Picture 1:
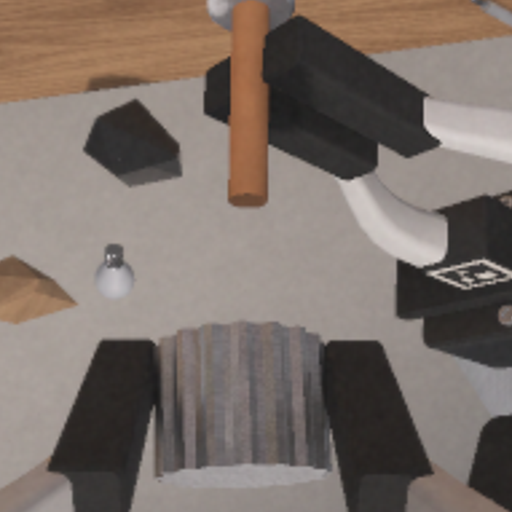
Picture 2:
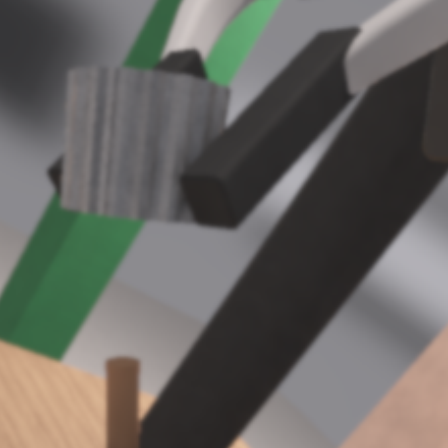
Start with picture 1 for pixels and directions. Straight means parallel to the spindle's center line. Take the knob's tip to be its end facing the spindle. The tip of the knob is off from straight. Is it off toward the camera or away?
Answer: away
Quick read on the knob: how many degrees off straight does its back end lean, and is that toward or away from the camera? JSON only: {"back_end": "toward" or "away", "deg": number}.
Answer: {"back_end": "toward", "deg": 5}
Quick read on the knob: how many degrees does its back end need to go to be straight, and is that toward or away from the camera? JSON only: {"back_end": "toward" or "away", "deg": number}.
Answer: {"back_end": "away", "deg": 5}
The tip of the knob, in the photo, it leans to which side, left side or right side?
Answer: left
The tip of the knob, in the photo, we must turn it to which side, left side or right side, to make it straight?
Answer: right
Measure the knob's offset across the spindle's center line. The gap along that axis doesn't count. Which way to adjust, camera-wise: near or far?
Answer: Far.
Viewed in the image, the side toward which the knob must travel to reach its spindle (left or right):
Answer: Right
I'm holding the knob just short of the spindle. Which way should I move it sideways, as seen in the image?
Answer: Right.
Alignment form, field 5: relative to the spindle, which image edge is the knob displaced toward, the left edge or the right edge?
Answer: Left edge
